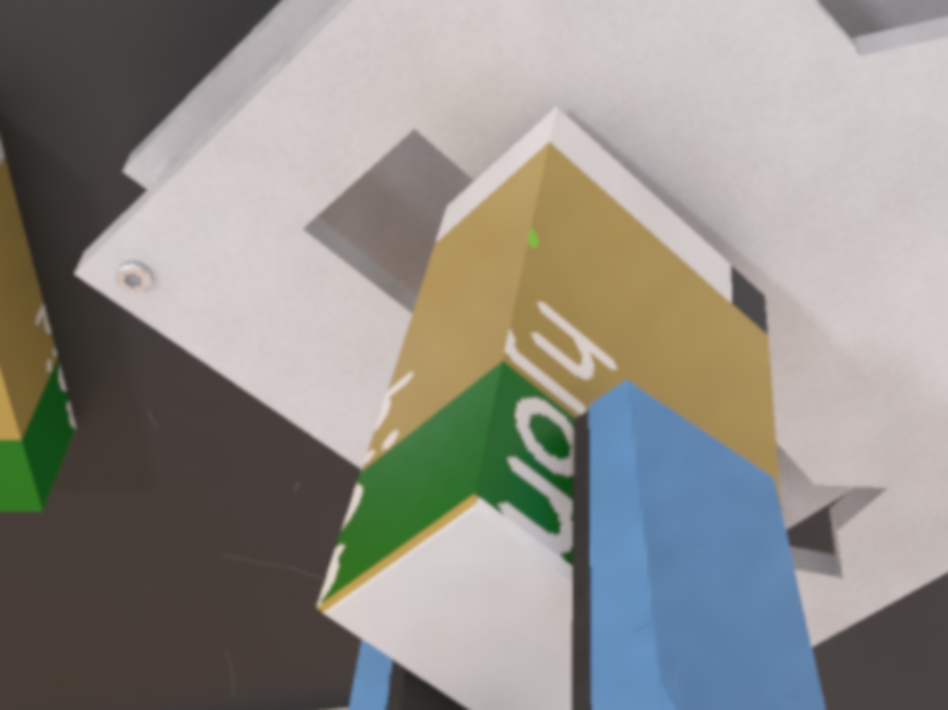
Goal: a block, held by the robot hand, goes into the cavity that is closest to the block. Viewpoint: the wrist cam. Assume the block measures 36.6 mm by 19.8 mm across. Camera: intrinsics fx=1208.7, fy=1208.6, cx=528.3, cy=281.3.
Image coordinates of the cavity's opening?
[464, 268]

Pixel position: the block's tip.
[607, 248]

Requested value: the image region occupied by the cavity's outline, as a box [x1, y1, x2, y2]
[302, 128, 618, 387]

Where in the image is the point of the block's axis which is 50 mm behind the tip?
[574, 545]

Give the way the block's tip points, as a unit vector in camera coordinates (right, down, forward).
[0.11, -0.57, 0.81]

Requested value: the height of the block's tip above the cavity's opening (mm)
3.0 mm

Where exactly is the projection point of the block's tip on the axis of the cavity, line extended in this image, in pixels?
[464, 281]

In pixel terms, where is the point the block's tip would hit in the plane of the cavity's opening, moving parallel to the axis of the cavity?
[605, 235]

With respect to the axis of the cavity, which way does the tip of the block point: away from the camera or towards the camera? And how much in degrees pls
away, 1°

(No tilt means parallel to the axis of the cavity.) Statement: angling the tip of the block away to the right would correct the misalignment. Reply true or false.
false

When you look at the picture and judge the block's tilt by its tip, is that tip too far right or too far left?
The tip is too far right.

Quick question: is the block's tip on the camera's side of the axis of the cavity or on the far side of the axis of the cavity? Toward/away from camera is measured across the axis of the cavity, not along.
camera's side

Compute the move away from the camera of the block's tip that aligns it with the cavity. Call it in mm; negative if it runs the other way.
3.9

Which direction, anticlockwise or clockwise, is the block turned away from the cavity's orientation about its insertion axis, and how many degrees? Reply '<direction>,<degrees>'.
anticlockwise,4
